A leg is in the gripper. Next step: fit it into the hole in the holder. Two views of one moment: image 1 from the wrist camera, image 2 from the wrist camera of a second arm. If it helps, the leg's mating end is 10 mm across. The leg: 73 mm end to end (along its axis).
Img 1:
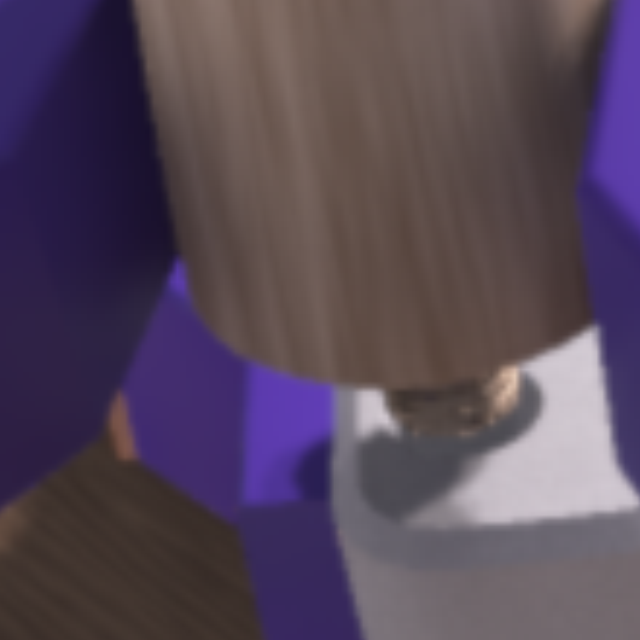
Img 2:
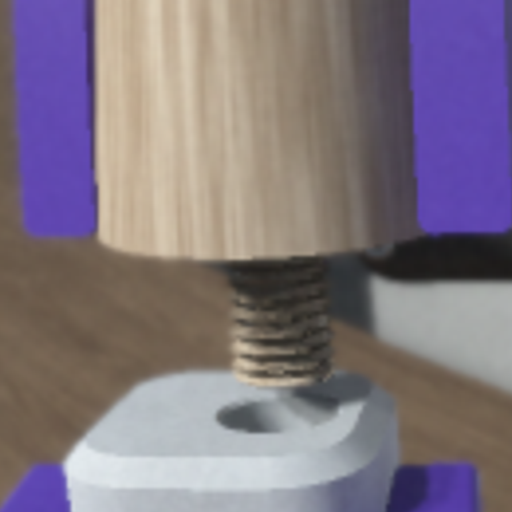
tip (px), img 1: [452, 396]
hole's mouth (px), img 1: [462, 406]
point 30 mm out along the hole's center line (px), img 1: [404, 61]
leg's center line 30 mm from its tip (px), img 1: [383, 44]
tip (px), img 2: [285, 374]
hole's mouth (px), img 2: [279, 411]
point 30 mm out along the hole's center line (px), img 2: [251, 88]
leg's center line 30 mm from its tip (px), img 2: [266, 53]
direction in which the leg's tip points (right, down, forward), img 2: [0.04, 0.99, 0.10]
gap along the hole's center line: 2.9 mm
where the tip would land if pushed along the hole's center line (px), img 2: [288, 403]
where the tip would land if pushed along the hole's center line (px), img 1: [457, 426]

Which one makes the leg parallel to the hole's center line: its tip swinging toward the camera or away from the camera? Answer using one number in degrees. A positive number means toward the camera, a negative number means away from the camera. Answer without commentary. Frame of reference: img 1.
1

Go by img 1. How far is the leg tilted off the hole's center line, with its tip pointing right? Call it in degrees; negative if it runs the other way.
1

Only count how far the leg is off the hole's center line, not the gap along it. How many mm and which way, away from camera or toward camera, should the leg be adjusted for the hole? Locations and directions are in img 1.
2.3 mm away from the camera.

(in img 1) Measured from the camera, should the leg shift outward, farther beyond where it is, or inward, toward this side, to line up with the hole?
Outward

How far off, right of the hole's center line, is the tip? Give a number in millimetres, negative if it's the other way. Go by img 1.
-0.6
